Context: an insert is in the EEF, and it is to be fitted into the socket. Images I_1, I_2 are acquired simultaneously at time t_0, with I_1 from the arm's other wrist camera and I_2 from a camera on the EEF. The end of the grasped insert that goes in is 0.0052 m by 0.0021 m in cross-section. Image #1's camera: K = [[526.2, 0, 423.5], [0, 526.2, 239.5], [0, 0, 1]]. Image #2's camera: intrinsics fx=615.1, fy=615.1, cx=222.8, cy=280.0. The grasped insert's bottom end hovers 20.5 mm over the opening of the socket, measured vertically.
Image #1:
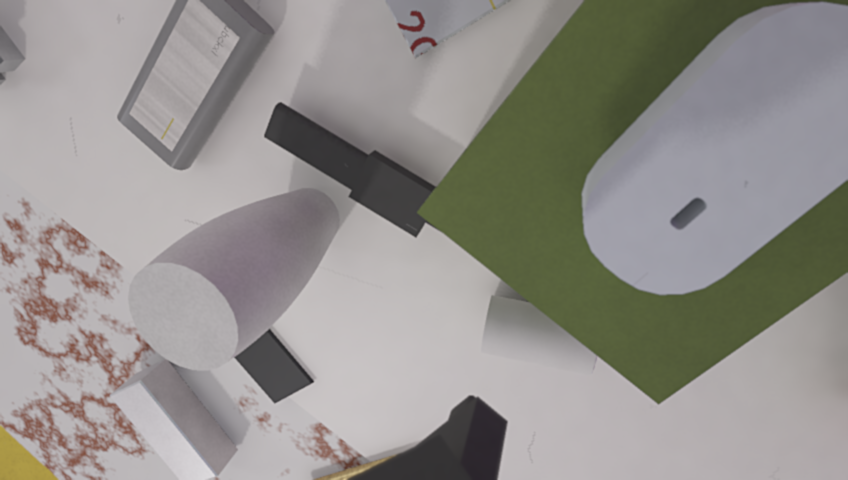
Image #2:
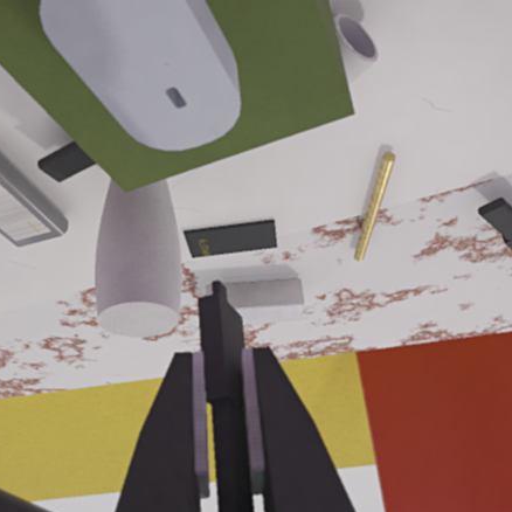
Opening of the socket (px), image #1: (688, 213)
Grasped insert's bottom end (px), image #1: (465, 406)
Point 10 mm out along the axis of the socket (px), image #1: (704, 240)
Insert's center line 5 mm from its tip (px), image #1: (458, 432)
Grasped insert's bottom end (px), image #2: (218, 285)
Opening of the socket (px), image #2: (176, 98)
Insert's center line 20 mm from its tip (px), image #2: (225, 369)
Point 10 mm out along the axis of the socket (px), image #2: (177, 138)
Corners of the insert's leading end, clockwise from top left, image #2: (210, 281), (219, 279), (227, 288), (218, 290)
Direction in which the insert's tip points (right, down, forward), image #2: [-0.07, -0.88, 0.46]
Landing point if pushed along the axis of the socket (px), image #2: (213, 210)
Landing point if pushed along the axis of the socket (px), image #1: (486, 328)

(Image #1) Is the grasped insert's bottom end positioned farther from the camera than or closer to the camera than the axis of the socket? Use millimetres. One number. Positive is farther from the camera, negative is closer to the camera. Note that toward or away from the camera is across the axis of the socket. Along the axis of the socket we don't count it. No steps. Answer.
20.0

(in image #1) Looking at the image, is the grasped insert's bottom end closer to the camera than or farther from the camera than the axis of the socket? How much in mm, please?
20.0 mm farther

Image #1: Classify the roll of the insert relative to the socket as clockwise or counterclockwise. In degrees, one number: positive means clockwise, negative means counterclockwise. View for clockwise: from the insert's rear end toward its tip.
2

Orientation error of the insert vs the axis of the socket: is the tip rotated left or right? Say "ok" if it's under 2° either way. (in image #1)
ok

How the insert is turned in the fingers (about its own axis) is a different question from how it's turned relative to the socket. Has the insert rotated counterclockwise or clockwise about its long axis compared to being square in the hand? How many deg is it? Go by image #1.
20° counterclockwise

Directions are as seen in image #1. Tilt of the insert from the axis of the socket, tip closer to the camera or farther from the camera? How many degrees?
1° closer

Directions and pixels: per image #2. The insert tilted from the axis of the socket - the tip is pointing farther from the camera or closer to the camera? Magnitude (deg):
1° closer

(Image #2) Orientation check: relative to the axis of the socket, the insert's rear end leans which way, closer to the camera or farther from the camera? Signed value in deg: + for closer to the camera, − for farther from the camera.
-1
